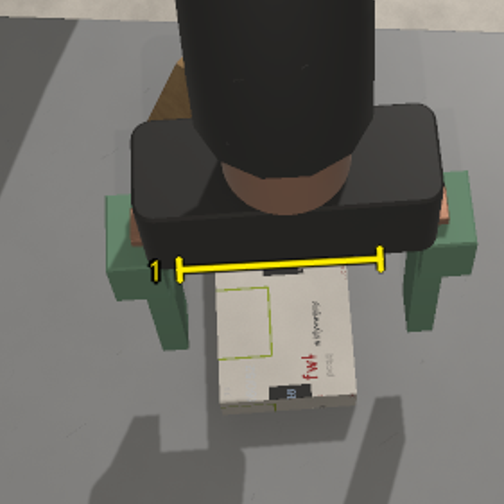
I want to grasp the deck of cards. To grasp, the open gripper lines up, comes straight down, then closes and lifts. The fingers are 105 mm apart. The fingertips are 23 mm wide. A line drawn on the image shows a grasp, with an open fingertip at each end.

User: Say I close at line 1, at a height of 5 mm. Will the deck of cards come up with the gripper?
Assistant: Yes
